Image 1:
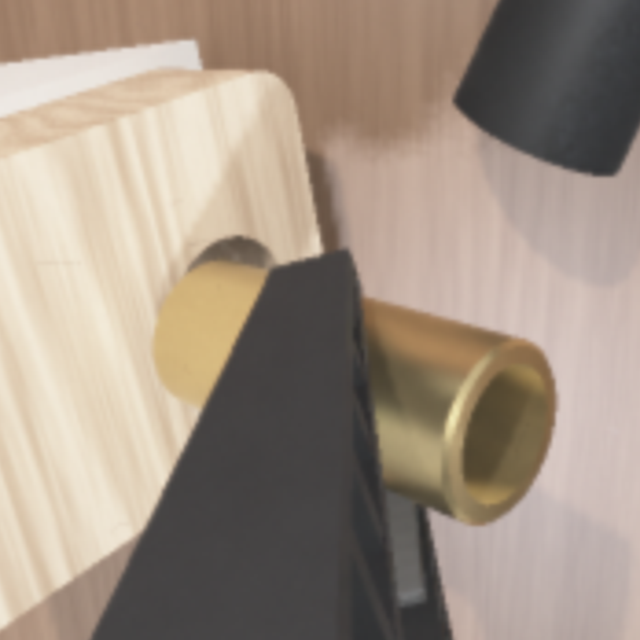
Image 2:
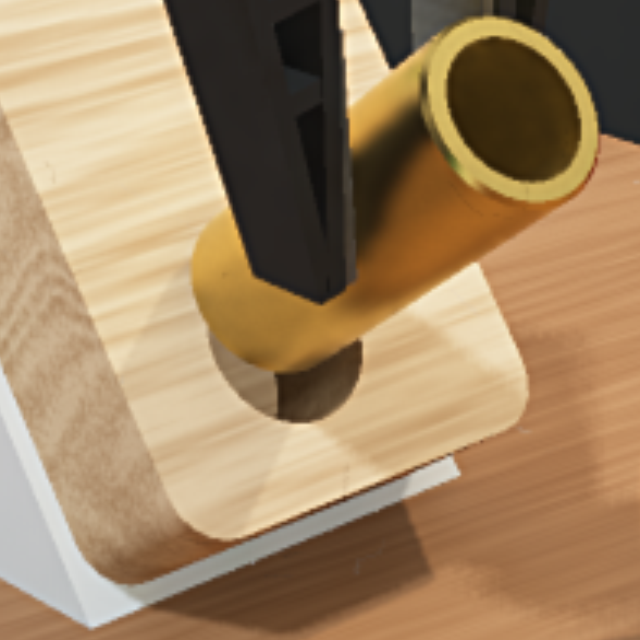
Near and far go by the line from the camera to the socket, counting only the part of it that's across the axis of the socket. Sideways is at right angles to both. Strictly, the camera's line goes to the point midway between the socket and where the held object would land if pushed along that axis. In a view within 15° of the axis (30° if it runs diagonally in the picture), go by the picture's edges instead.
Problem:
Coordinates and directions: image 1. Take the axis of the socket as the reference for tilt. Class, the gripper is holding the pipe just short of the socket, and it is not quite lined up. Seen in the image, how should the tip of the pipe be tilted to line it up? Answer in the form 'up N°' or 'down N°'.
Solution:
down 2°

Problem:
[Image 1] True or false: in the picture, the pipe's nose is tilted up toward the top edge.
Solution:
True

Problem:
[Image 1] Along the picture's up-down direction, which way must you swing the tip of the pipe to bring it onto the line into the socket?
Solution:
Downward

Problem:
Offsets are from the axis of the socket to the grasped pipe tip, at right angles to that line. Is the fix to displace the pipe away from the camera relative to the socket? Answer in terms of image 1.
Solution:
Yes

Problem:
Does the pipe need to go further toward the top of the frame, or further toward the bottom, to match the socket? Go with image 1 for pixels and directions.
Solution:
Further toward the top

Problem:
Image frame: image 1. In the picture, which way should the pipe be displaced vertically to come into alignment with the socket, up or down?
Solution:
Up
